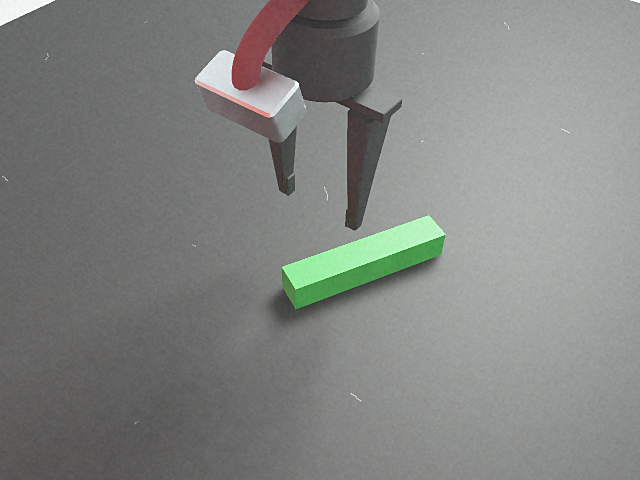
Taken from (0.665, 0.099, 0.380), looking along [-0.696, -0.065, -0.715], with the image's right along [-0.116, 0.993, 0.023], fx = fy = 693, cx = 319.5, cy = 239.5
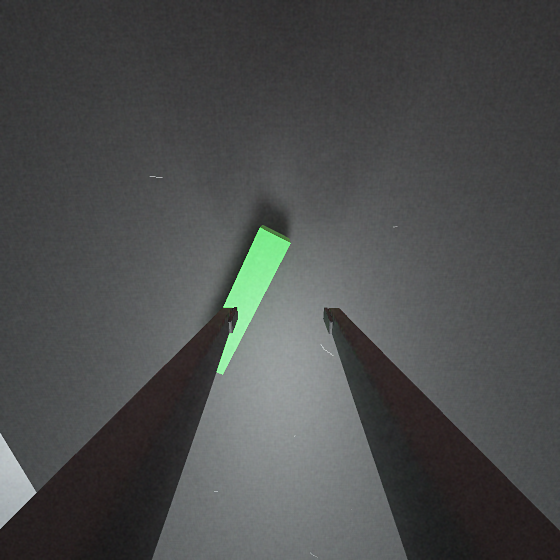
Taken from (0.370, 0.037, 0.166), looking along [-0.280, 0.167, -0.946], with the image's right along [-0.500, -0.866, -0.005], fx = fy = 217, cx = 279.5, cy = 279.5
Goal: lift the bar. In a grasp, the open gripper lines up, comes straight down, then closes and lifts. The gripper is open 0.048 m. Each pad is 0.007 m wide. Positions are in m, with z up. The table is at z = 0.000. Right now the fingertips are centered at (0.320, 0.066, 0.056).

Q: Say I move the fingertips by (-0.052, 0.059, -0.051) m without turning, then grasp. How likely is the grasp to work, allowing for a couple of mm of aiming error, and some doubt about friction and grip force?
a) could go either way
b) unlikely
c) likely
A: b
